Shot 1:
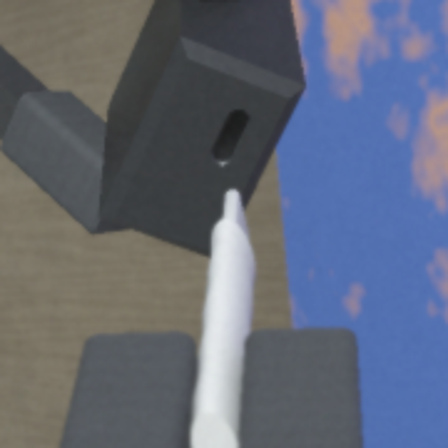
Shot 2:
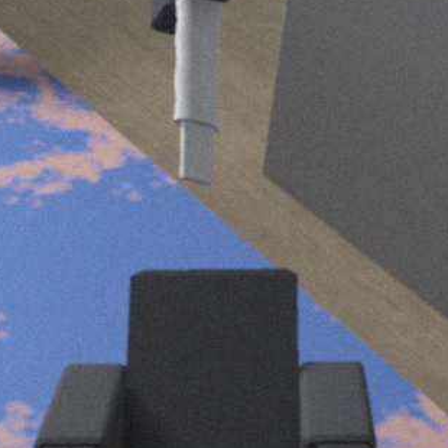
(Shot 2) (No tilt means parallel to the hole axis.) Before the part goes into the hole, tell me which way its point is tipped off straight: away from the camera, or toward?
Away

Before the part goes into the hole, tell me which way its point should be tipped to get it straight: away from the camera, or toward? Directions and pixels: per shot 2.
Toward
